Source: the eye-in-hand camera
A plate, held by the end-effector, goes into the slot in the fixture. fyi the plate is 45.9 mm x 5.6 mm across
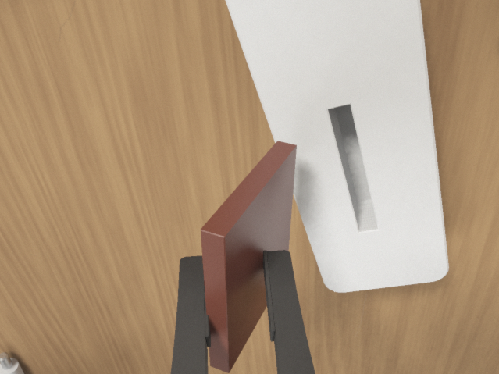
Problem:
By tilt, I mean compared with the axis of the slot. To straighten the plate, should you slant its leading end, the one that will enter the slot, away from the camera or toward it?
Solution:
toward
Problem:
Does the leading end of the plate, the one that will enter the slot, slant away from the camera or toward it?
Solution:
away
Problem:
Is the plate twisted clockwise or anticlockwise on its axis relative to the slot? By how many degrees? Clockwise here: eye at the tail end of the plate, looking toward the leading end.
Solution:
clockwise, 19°
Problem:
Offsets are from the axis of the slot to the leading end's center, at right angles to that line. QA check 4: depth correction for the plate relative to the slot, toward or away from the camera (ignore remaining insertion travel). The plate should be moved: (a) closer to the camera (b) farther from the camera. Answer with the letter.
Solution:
a
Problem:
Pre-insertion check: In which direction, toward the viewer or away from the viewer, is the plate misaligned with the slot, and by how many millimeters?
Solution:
Away from the viewer, 6.0 mm
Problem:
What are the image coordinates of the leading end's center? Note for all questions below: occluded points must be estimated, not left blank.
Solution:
(283, 211)
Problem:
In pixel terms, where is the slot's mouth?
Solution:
(355, 175)
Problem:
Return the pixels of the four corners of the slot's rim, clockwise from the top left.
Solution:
(327, 110), (350, 104), (378, 229), (359, 232)
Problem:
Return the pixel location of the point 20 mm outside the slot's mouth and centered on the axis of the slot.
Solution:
(357, 217)
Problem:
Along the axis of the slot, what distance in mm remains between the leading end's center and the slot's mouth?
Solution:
11.6 mm
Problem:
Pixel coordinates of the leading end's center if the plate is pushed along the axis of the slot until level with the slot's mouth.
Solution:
(286, 188)
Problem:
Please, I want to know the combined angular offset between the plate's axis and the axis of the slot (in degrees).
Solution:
16°
